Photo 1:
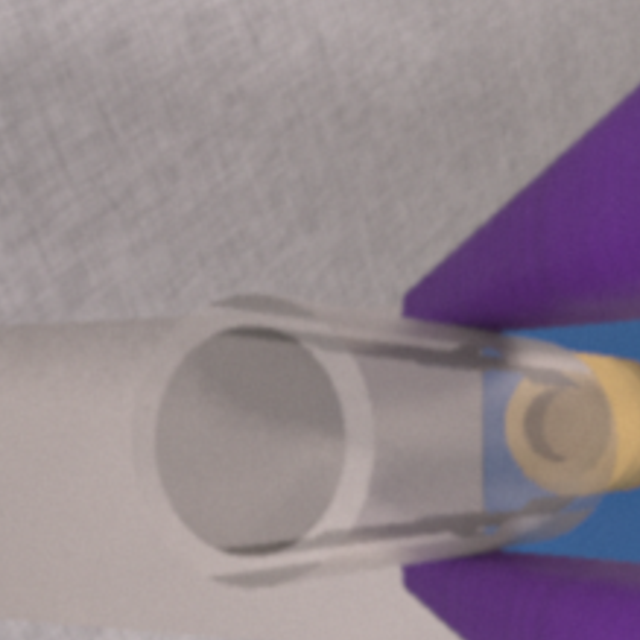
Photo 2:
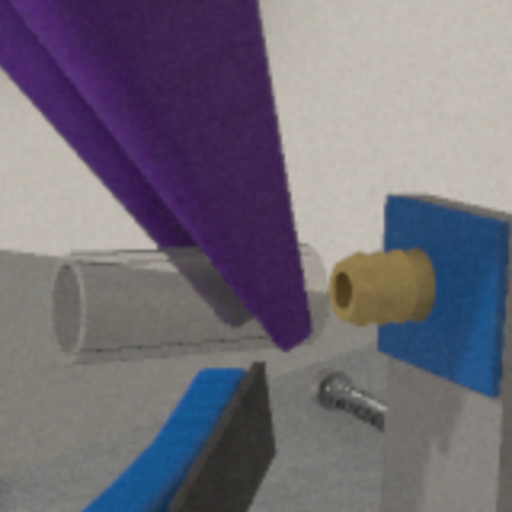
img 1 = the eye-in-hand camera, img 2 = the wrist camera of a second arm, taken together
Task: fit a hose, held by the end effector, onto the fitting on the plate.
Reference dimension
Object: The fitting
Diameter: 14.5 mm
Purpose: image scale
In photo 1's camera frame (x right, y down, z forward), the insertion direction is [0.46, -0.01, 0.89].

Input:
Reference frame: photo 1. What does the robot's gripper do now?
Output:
Shift the hose 2 mm toward the top of the picture. Then slide it straight on.
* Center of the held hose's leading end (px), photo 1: (522, 441)
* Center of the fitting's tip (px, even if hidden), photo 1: (557, 424)
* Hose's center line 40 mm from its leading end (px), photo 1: (280, 441)
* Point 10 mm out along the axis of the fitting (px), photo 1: (514, 424)
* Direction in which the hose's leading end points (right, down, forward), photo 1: [0.46, 0.00, 0.89]
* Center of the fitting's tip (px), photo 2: (342, 290)
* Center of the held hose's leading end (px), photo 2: (306, 294)
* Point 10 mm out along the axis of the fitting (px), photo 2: (294, 293)
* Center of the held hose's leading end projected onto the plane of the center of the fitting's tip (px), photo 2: (346, 291)
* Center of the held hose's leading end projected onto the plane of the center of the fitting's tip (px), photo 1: (557, 440)
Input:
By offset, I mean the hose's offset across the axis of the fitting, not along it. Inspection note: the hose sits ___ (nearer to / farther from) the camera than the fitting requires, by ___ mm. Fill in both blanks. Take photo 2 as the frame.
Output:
Nearer to, 2 mm
